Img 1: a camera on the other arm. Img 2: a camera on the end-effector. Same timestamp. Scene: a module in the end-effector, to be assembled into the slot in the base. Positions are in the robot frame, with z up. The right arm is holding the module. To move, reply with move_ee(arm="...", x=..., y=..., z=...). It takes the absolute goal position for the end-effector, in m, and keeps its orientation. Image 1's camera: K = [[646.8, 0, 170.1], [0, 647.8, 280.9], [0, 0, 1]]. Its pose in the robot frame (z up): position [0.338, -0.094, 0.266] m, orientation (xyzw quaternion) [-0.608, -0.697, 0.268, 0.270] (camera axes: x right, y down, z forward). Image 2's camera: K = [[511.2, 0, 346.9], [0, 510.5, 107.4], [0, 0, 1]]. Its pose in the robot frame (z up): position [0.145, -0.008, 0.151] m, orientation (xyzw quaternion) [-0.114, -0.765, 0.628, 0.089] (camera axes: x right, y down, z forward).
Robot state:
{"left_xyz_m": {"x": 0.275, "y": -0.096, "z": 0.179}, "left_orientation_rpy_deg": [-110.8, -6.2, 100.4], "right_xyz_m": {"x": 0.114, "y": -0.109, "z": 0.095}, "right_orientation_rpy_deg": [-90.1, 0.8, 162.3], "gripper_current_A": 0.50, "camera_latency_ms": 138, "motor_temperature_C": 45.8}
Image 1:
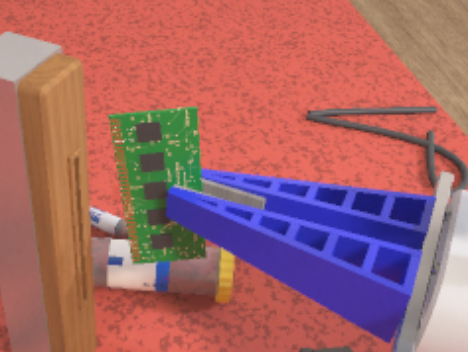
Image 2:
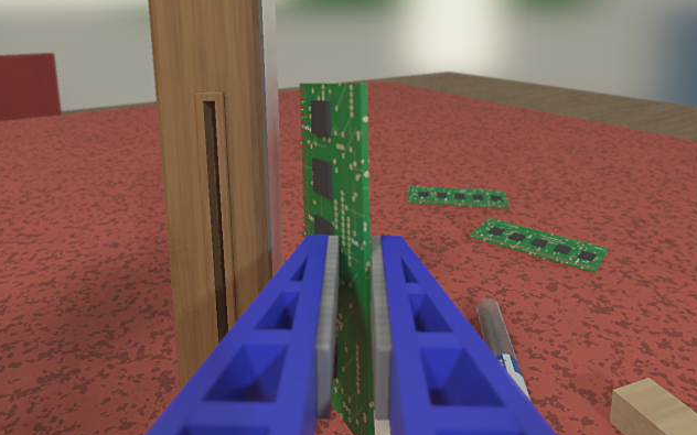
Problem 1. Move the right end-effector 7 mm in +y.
move_ee(arm="right", x=0.114, y=-0.102, z=0.095)
